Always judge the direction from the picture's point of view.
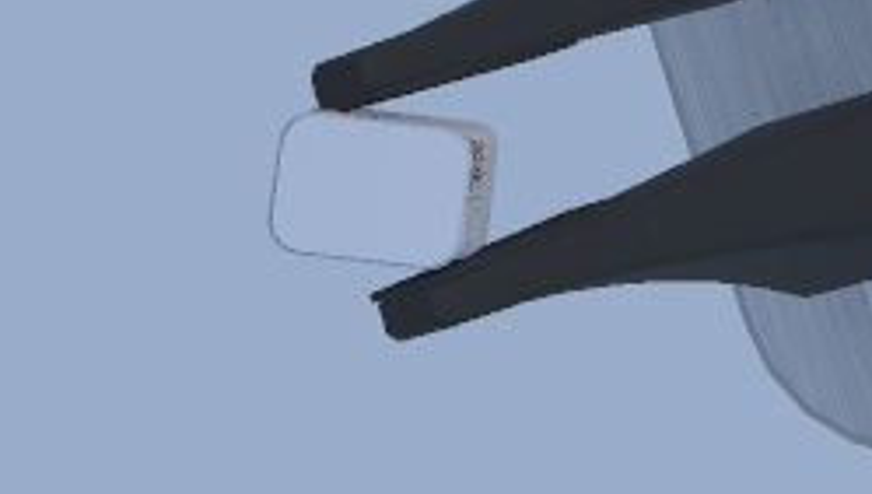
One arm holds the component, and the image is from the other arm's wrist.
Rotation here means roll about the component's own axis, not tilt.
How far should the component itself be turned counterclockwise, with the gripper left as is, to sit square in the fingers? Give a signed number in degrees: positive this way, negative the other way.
25
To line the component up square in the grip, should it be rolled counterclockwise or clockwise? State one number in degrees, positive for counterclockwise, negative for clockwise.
25
